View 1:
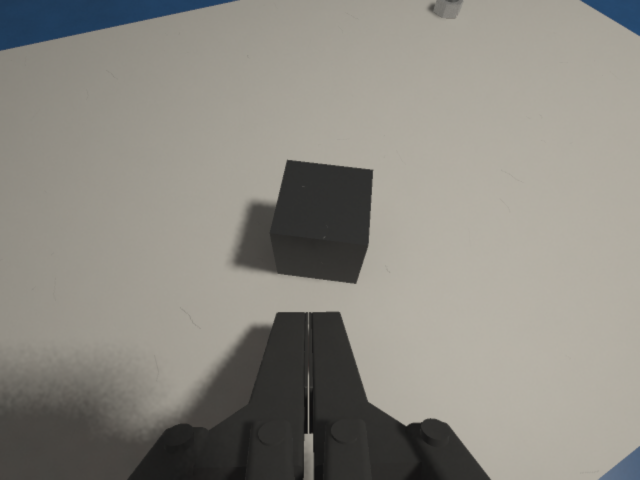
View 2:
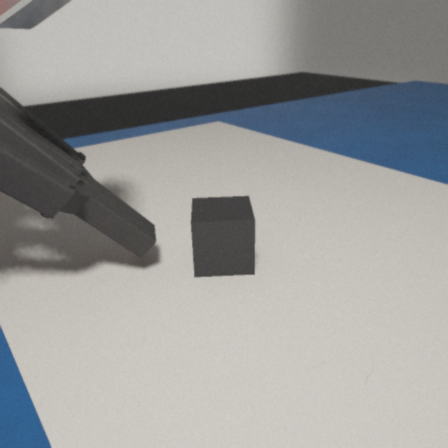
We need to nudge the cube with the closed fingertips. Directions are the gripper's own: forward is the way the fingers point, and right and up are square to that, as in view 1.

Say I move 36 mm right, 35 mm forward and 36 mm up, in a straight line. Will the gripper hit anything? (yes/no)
yes
